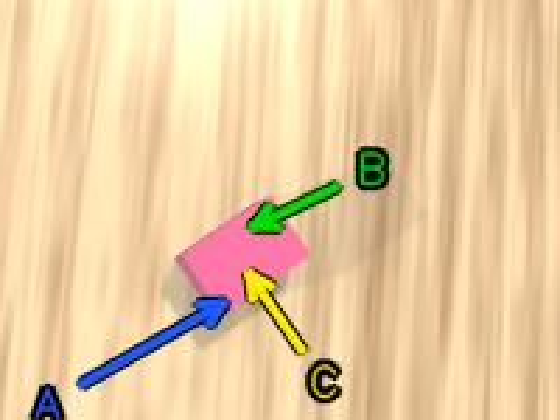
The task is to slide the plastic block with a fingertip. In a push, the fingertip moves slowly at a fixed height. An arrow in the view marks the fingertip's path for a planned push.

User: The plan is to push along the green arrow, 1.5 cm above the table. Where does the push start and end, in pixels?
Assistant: From (336, 187) to (253, 226)

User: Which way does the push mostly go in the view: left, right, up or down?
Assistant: left

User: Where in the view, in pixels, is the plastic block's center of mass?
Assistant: (240, 256)

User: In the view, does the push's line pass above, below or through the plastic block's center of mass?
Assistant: Above it

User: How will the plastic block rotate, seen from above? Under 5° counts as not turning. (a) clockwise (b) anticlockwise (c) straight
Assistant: b
